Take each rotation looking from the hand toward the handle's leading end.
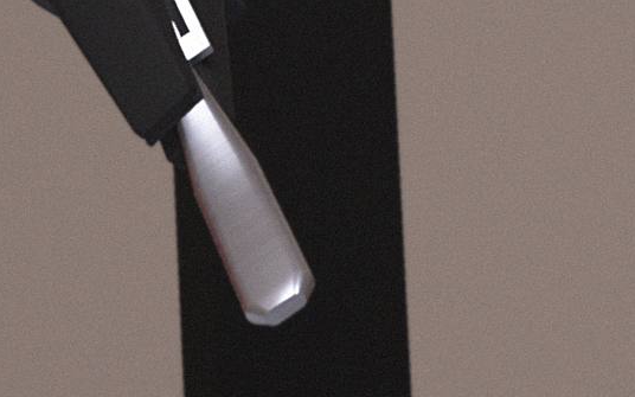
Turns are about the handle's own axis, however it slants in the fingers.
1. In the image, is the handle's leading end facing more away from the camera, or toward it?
Toward
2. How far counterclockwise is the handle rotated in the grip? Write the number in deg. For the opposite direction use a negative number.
10
